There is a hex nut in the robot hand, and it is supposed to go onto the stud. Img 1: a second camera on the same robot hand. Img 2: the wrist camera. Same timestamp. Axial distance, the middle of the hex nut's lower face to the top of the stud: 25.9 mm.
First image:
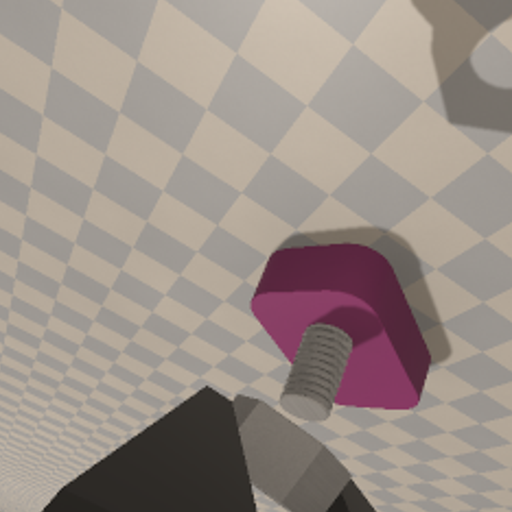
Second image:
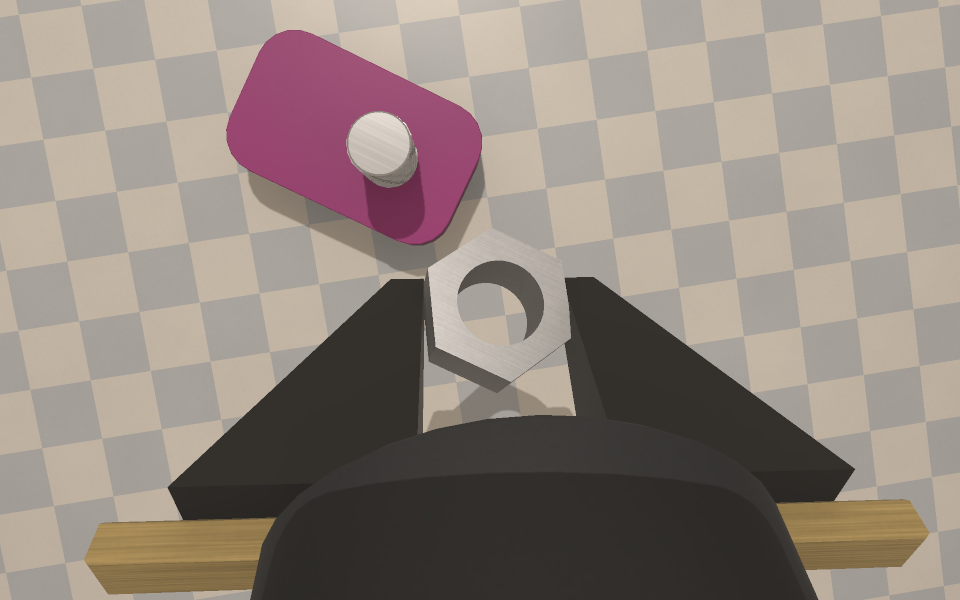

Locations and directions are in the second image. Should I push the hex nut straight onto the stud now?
Not yet. Swing the hex nut's rear end 7.7° left and 20.1° toward the bottom of the picture, pivoting on its leading end. Move the hex nut 24.7 mm left and 40.0 mm toward the top of the picture. Then slide it straight on.
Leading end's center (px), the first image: [294, 433]
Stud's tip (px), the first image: [303, 410]
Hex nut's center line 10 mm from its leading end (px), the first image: [265, 472]
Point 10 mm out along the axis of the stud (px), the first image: [292, 439]
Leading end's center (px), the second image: [487, 321]
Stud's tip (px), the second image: [378, 143]
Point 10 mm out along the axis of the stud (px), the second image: [373, 135]
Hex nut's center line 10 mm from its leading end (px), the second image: [497, 307]
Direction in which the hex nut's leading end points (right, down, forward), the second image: [-0.17, 0.28, 0.94]
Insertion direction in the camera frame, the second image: [-0.04, -0.06, 1.00]
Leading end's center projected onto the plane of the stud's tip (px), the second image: [482, 311]
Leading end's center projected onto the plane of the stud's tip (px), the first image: [331, 330]
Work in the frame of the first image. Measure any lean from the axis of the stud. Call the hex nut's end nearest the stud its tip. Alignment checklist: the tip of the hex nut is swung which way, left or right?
right
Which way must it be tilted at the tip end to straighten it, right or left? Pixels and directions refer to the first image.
left
